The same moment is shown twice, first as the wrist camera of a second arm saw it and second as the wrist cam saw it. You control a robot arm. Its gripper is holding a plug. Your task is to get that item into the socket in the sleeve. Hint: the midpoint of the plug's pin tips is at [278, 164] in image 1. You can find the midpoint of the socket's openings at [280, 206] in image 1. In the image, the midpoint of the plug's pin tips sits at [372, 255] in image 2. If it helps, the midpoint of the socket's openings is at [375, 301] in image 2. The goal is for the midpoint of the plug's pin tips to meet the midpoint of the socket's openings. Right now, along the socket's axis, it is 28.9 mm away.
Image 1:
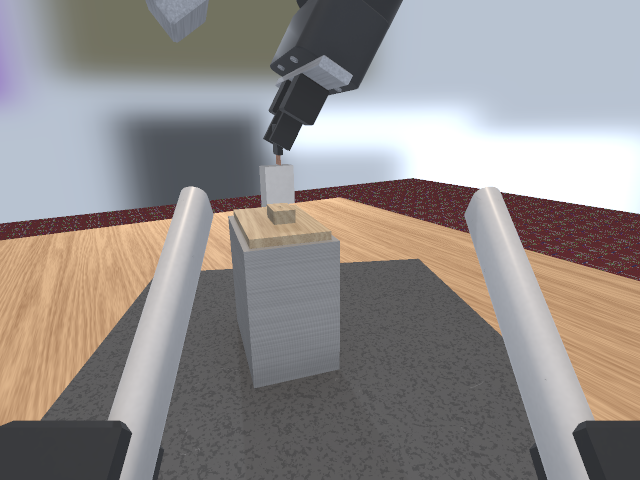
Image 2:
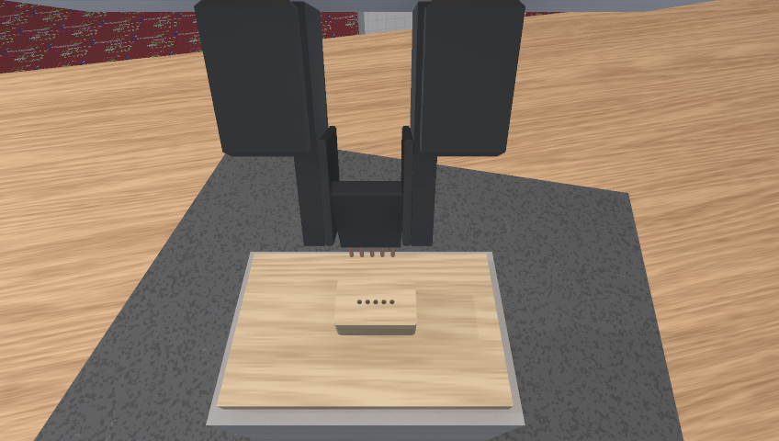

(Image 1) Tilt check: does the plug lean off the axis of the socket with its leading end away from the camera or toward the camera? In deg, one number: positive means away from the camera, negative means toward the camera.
0
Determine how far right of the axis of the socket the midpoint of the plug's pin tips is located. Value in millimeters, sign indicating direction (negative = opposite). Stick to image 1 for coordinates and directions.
0.0
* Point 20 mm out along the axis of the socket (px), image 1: [279, 177]
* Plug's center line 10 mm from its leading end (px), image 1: [277, 149]
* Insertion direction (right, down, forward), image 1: [0.01, 0.96, 0.30]
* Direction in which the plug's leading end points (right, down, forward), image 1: [0.02, 0.95, 0.30]
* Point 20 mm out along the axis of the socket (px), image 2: [373, 272]
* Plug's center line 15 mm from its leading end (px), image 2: [369, 220]
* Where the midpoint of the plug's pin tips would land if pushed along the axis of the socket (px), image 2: [375, 301]
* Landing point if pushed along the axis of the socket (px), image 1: [280, 206]
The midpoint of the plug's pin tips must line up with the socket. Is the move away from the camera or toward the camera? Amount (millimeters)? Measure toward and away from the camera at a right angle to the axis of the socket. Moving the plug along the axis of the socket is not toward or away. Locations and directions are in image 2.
0.0 mm
